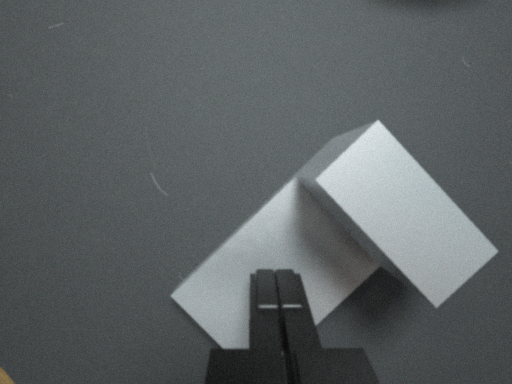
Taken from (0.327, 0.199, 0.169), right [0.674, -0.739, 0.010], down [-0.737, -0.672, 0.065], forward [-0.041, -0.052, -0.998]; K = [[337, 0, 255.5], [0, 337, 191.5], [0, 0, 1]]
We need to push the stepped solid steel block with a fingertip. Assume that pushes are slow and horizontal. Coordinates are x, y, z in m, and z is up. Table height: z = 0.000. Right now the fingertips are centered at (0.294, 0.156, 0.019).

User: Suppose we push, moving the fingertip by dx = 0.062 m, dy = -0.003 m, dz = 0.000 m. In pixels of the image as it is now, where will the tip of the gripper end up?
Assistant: (373, 191)

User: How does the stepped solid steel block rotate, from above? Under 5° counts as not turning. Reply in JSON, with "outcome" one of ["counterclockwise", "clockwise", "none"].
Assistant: {"outcome": "none"}

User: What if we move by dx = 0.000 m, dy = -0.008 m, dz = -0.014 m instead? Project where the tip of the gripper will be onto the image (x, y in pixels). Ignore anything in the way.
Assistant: (284, 289)

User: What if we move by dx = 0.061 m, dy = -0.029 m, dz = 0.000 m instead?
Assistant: (412, 232)

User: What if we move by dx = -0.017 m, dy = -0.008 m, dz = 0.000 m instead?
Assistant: (261, 325)
